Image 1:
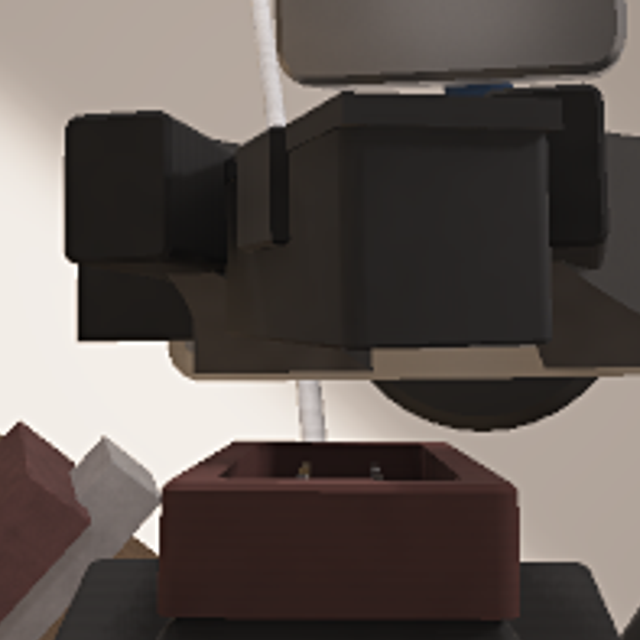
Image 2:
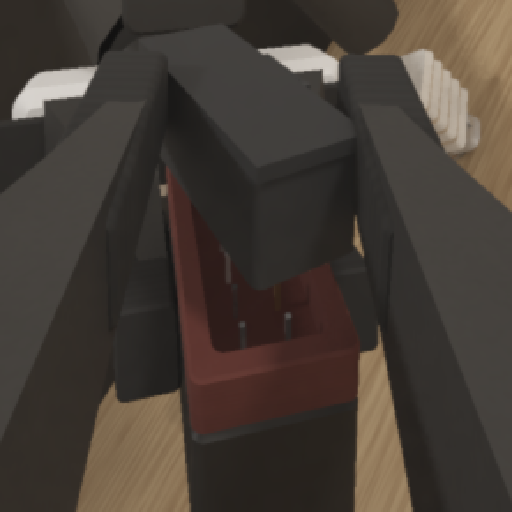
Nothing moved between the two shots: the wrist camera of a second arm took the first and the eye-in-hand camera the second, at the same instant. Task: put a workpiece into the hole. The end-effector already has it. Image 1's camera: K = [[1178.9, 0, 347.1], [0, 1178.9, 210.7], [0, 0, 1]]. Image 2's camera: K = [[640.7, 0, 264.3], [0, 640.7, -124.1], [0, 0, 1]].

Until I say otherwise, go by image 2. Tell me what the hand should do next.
Tilt the workpiece's back end 4° nearer to the camera, pivoting on its leading end. Turn it 17° clockwise, as seen from its back end. Shift the workpiece 1.3 mm to the right and 2.4 mm further from the camera. Then guide it straight in.
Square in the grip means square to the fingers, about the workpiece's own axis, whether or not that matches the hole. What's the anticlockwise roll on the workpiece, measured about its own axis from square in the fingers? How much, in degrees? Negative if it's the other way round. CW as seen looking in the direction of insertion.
28
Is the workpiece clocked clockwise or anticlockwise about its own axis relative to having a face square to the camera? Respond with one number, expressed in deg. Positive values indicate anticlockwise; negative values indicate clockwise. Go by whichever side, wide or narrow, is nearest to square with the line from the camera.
27
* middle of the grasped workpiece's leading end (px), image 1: (362, 338)
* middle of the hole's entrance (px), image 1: (340, 457)
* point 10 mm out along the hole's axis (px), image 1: (341, 325)
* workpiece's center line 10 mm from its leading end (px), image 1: (359, 212)
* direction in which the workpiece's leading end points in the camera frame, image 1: [0.02, 1.00, -0.07]
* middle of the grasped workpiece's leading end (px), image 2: (235, 183)
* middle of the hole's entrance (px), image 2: (244, 225)
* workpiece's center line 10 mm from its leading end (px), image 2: (235, 118)
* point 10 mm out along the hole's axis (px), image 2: (243, 166)
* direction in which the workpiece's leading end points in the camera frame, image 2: [-0.01, 0.99, 0.13]
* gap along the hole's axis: 9.0 mm
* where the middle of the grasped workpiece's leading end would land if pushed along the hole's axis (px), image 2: (235, 238)
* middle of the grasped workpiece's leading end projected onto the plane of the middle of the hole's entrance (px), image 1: (361, 455)
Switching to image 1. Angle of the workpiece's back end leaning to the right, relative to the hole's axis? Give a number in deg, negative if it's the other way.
-1
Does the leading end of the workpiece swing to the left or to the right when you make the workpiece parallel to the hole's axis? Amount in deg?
1° left
